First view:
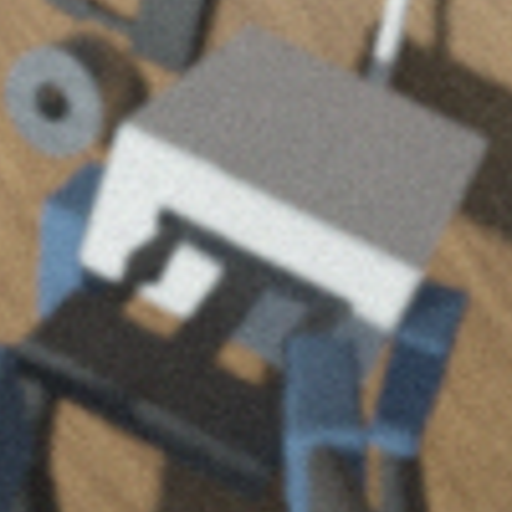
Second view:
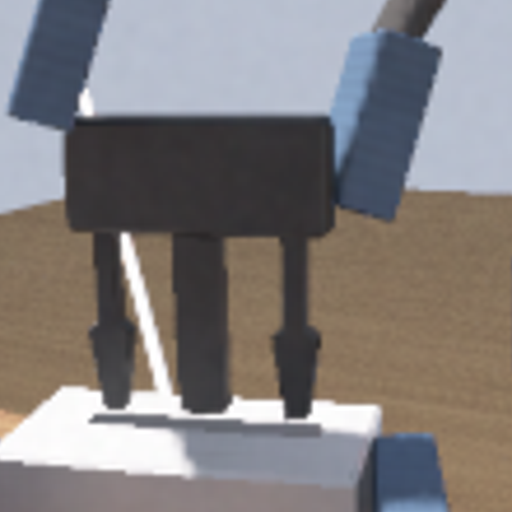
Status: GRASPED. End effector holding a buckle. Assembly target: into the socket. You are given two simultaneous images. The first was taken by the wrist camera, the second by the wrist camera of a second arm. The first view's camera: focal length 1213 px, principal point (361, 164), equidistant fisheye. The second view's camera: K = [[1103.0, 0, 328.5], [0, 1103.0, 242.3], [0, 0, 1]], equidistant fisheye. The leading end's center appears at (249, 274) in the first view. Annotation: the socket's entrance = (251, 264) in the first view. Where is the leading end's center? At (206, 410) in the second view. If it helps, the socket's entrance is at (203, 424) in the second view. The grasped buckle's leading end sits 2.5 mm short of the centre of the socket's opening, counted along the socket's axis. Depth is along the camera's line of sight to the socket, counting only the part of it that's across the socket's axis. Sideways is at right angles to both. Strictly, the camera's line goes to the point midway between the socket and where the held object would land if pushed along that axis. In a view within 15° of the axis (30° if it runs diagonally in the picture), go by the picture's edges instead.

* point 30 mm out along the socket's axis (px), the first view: (180, 356)
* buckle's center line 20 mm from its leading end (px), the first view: (203, 335)
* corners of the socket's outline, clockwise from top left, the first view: (159, 200), (357, 302), (345, 327), (150, 227)
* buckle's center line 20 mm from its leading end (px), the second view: (200, 283)
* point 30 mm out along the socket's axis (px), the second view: (194, 232)
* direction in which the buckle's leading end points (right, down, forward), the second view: [0.01, 0.98, 0.22]
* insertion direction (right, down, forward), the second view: [0.01, 0.98, 0.21]
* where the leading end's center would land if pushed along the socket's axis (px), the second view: (206, 425)
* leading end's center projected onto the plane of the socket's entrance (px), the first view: (254, 267)
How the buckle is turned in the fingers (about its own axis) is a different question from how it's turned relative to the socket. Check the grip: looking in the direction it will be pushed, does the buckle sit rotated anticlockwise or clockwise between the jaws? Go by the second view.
It sits rotated clockwise between the jaws.
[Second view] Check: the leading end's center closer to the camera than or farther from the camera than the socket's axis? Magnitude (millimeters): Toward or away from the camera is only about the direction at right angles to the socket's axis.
0.6 mm closer
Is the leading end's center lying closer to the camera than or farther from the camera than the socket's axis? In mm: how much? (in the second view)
0.6 mm closer
